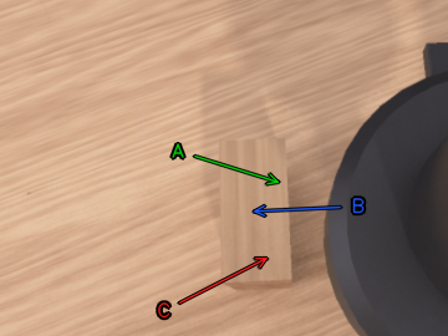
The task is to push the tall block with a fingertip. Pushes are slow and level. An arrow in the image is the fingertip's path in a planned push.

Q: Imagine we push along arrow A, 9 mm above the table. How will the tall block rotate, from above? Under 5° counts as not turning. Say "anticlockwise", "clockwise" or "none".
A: clockwise
